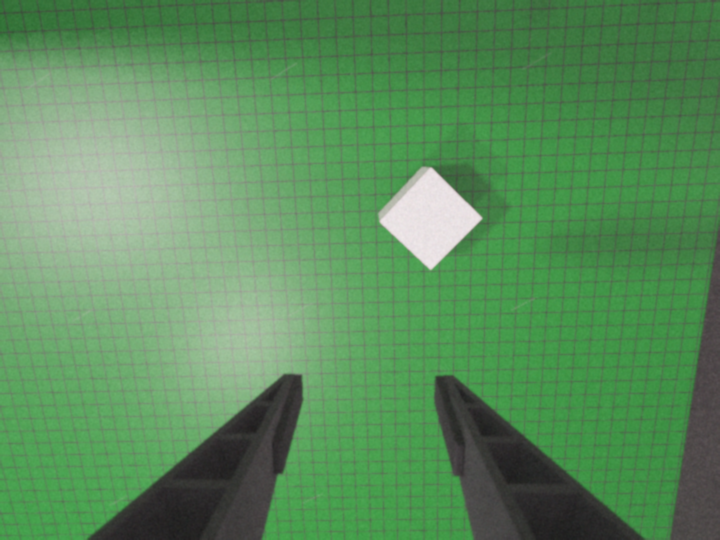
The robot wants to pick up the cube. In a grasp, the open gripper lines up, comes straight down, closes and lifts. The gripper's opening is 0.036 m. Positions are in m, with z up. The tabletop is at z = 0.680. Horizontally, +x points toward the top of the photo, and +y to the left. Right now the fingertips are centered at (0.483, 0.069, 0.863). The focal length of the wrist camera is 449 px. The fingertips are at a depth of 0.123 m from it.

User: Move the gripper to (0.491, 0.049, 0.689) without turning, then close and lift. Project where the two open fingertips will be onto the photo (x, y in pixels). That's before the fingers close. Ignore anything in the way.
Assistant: (372, 243) and (428, 243)

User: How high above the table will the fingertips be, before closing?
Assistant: 0.009 m

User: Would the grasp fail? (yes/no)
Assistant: yes
